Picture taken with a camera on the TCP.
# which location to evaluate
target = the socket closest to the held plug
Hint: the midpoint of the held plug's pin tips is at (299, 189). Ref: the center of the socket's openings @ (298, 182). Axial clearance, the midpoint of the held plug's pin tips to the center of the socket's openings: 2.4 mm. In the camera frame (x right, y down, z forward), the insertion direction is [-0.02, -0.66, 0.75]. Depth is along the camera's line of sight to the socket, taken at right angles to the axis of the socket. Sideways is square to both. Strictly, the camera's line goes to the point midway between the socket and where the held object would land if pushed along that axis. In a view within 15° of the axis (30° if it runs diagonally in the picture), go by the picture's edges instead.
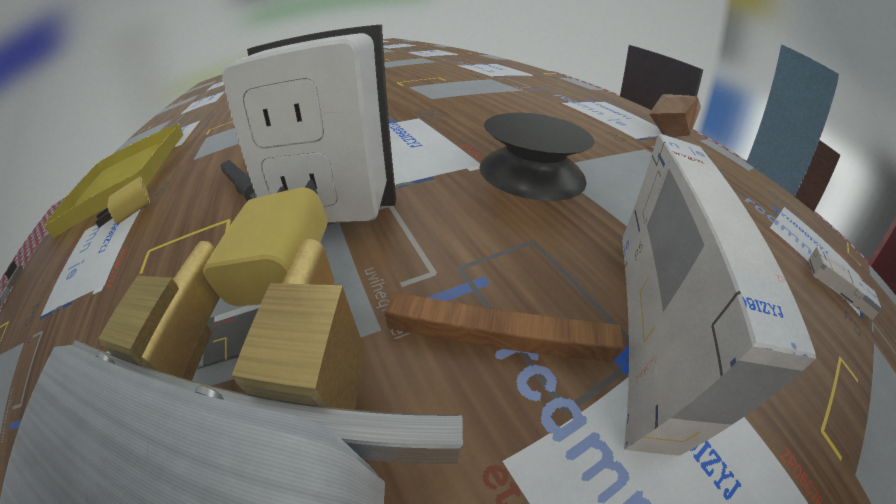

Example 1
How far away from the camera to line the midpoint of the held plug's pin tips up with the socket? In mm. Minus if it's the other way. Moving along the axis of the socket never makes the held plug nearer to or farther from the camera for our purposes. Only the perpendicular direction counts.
-0.8
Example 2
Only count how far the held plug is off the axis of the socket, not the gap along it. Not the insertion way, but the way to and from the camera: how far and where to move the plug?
0.8 mm closer to the camera
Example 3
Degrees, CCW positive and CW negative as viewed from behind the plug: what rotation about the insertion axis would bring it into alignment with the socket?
-7°
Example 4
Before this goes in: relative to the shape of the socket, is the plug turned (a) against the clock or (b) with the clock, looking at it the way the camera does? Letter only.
a
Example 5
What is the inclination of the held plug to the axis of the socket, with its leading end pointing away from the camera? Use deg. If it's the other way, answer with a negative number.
1
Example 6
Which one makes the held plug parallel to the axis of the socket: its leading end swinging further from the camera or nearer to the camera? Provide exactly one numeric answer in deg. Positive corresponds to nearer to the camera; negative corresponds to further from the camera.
1
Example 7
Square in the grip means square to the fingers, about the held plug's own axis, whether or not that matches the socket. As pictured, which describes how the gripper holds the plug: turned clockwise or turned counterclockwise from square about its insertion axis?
It's held turned counterclockwise from square.
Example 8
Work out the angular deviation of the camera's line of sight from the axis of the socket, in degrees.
37
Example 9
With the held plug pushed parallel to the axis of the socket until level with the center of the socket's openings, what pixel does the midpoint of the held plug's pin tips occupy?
(301, 186)
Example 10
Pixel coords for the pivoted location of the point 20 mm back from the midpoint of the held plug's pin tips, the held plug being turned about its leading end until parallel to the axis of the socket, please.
(280, 220)
